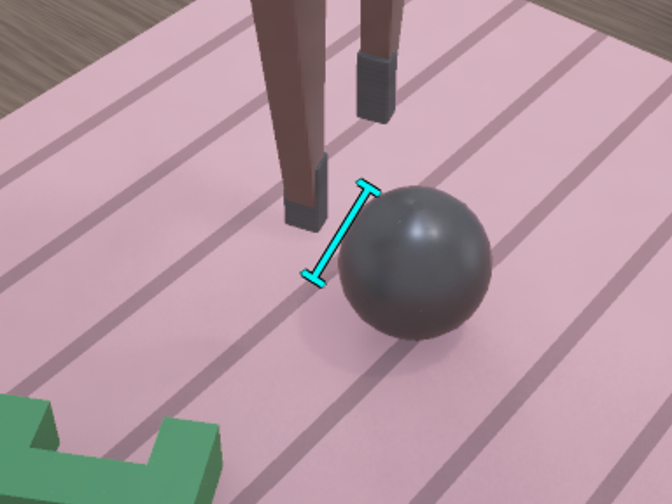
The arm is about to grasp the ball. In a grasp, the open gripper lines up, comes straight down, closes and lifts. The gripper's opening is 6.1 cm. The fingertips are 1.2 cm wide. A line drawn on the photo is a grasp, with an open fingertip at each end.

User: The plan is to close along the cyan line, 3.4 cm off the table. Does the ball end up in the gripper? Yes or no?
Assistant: No
